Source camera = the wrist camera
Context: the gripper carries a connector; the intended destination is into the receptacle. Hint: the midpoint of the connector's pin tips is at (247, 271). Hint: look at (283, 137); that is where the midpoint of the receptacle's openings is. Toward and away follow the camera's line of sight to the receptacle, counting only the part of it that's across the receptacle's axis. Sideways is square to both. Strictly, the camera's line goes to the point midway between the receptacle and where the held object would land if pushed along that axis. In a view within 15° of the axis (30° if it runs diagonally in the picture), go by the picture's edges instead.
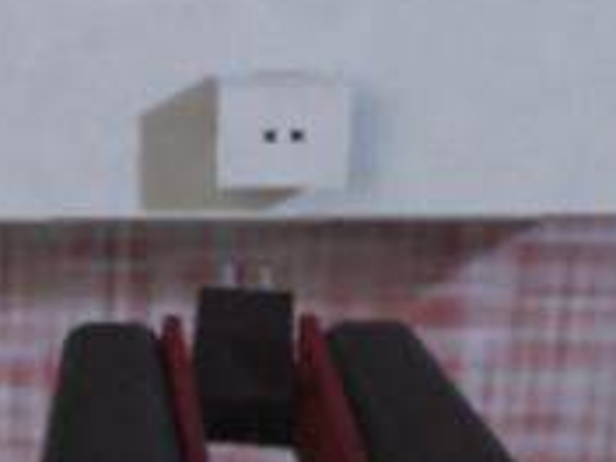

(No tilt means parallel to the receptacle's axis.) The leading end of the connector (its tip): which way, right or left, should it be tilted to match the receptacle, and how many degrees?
Left, 9°
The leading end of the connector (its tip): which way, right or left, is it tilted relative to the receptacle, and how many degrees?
Right, 9°
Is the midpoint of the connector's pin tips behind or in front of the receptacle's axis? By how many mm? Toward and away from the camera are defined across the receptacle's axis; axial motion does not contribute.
8.4 mm in front
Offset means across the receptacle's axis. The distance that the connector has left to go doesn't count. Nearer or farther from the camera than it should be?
nearer
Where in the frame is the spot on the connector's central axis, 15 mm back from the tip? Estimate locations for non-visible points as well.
(242, 364)
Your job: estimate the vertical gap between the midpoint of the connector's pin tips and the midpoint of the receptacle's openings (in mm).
43.9
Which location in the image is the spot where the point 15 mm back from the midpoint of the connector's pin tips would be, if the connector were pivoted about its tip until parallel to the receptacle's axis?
(284, 365)
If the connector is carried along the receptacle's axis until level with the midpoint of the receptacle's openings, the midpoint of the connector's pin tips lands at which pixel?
(178, 94)
